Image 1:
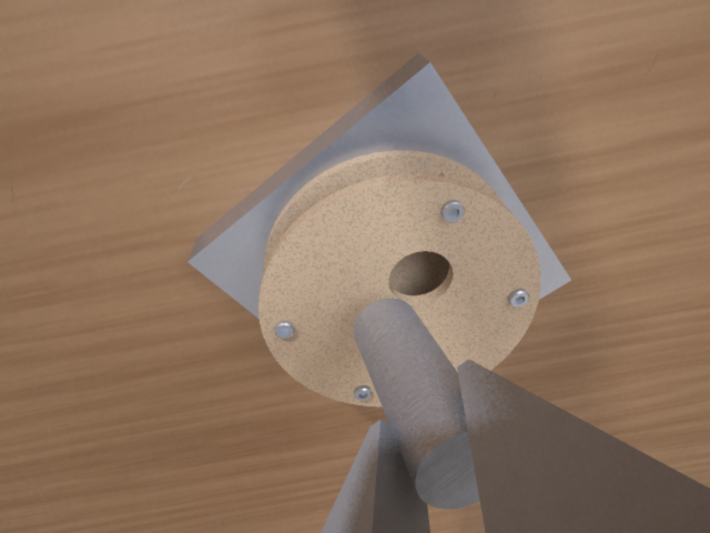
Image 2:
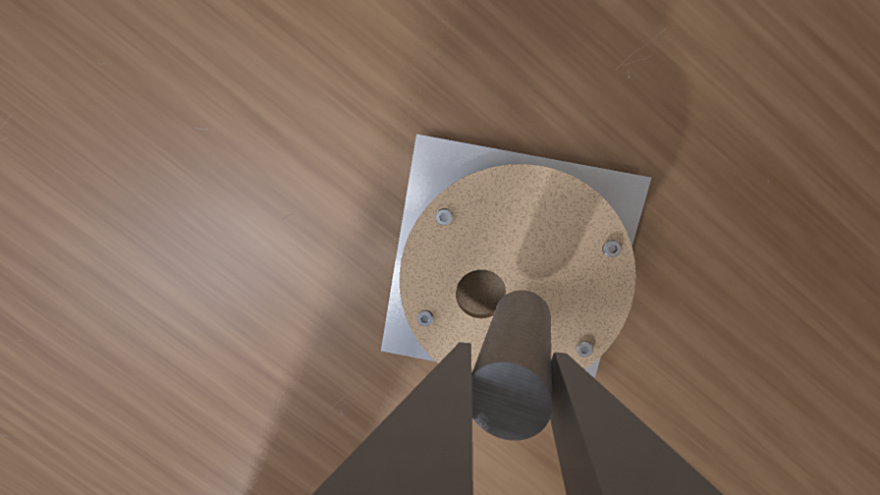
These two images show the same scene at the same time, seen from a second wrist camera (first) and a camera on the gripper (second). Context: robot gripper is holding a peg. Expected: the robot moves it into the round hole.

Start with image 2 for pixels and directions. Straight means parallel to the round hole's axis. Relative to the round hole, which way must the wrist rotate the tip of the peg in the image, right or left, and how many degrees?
Left, 12 degrees

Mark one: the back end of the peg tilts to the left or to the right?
left

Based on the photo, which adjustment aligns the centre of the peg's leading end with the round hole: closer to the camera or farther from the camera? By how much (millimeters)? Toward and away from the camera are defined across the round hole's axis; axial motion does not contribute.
closer, 8 mm
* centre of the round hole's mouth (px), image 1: (421,278)
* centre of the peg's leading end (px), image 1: (386,327)
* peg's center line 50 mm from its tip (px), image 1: (453,450)
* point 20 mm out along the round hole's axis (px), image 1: (435,319)
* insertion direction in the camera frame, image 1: [-0.09, -0.55, 0.83]
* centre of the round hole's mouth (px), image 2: (481,294)
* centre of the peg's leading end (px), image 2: (522,316)
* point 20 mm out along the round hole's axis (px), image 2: (484,311)
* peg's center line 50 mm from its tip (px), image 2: (509,389)
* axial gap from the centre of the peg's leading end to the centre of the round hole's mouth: 13 mm
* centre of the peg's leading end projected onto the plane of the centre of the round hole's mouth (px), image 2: (517,304)
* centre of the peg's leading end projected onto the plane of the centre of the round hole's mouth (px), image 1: (380,301)

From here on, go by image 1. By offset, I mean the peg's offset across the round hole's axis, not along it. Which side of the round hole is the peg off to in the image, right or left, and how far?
Left, 15 mm

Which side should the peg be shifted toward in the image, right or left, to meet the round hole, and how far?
Right, 15 mm
